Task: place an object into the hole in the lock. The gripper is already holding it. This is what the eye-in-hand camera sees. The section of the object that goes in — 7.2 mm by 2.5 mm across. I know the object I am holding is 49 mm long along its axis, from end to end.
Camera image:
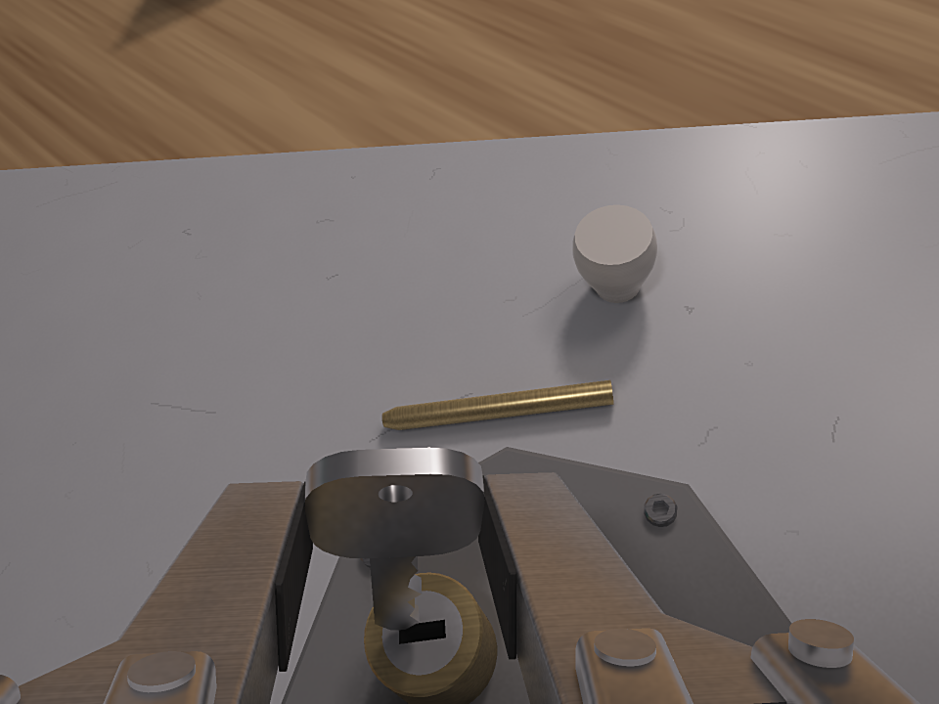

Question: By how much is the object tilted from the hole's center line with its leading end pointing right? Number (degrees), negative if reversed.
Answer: -14
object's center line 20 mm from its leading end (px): (396, 569)
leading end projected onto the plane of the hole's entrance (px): (401, 625)
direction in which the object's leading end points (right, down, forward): [-0.06, 0.62, 0.78]

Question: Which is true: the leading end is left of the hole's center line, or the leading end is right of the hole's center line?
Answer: left

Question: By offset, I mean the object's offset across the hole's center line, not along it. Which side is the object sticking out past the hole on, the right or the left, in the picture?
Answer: left
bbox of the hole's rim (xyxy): [398, 619, 446, 644]
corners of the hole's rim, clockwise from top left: (398, 625), (444, 619), (446, 638), (399, 644)
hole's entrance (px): (422, 631)

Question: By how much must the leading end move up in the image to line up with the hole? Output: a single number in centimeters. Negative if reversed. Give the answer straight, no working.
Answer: -0.1

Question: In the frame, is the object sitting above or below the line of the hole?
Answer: Above
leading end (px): (398, 622)

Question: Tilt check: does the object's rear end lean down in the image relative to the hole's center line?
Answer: no

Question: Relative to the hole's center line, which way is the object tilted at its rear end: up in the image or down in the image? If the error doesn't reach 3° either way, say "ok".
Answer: up
